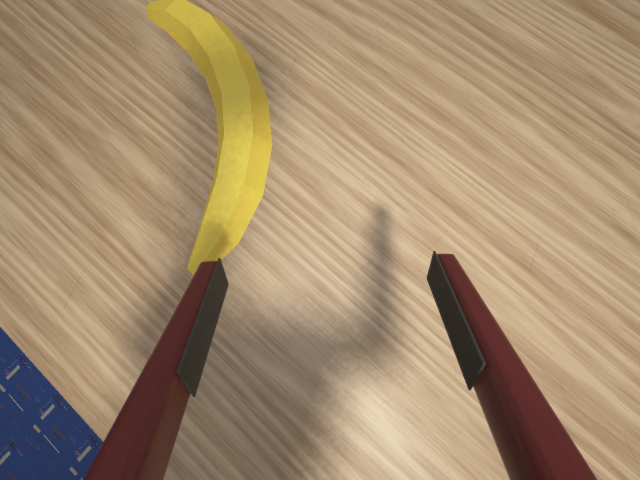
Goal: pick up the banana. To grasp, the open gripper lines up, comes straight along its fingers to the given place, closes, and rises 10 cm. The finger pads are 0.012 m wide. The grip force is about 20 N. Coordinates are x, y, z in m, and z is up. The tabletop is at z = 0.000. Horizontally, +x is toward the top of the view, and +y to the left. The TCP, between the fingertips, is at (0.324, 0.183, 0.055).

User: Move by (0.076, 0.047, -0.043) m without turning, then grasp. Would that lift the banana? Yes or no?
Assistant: Yes

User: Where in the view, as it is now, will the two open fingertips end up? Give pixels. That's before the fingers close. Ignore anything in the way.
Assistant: (170, 133) and (301, 128)

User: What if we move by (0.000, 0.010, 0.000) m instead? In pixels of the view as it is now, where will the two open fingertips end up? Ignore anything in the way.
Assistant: (195, 271) and (399, 265)

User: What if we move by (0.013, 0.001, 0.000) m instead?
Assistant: (222, 232) and (422, 225)

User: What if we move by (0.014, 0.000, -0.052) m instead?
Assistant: (259, 254) and (394, 249)

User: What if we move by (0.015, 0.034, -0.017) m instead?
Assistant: (157, 238) and (327, 232)

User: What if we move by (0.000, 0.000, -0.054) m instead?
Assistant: (259, 281) and (395, 277)

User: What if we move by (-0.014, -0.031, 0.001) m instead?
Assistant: (318, 313) and (533, 307)

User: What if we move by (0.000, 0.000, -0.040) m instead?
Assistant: (252, 279) and (401, 274)

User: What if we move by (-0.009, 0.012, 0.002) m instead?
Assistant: (183, 298) and (394, 291)
